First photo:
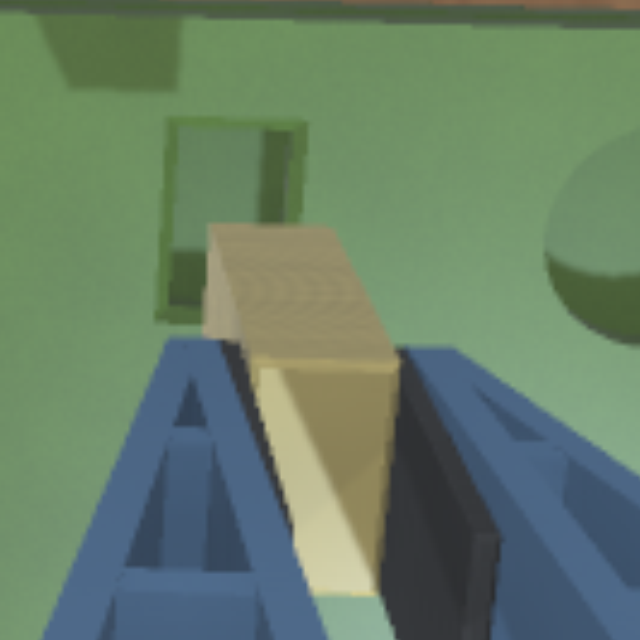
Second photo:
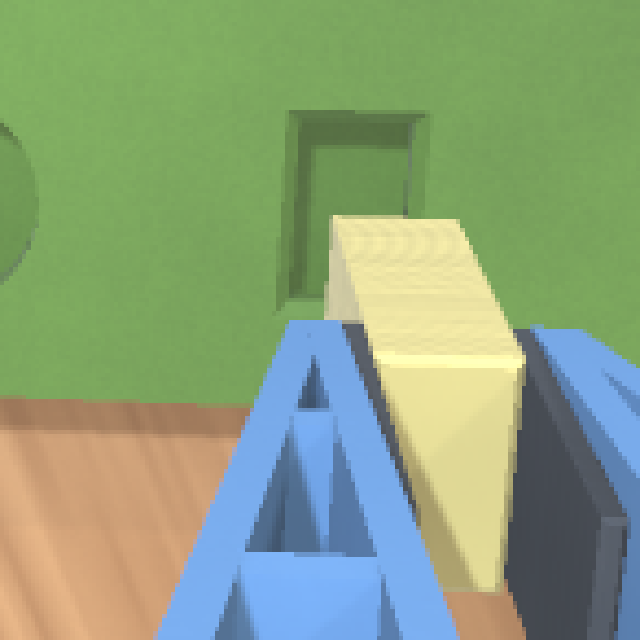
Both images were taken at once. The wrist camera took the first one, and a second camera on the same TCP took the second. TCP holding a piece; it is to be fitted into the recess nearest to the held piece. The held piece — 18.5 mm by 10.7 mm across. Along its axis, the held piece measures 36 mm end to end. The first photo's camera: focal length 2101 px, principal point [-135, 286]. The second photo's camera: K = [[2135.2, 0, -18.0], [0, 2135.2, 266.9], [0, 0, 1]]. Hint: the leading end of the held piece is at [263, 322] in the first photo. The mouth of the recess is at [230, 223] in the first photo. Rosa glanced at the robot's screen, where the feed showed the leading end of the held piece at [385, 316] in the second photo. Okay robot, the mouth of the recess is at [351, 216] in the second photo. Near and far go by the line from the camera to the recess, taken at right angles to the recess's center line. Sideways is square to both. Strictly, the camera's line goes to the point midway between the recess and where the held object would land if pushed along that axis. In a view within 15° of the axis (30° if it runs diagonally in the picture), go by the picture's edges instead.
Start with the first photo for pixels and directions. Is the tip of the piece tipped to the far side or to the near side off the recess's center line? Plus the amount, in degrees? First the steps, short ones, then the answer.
If it were straight, the piece would be seen about 20° from end-on
It's seen about 20° from end-on
Its tail end leans 20 - 20 = 0°
Final answer: 0°
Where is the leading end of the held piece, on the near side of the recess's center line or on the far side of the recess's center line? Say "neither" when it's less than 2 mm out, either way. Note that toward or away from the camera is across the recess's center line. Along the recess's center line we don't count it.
neither
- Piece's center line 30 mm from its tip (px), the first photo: [306, 451]
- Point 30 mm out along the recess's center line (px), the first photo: [262, 317]
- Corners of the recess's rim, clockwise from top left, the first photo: [180, 130], [294, 133], [279, 314], [169, 310]
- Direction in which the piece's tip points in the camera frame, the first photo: [0.07, -0.31, 0.95]
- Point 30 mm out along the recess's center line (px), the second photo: [383, 313]
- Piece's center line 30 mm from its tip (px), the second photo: [429, 448]
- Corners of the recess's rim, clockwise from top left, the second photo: [300, 123], [416, 126], [401, 308], [289, 304]
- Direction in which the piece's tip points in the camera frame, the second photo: [0.07, -0.31, 0.95]
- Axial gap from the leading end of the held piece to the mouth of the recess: 31.1 mm
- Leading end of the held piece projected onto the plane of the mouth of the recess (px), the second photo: [352, 215]
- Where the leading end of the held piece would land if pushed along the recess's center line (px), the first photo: [229, 224]
